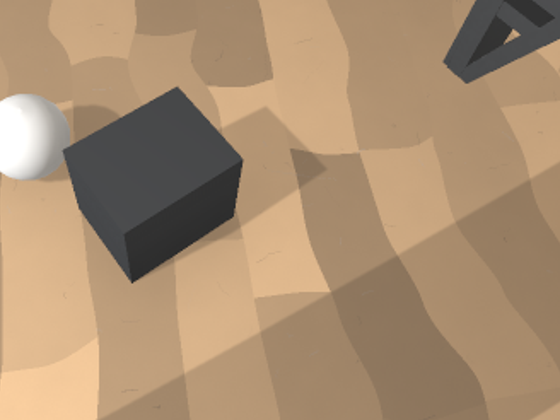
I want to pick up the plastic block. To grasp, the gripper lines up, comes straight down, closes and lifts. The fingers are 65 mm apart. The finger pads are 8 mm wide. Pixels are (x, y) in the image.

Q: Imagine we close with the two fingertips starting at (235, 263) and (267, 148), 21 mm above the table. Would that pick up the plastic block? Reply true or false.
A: false
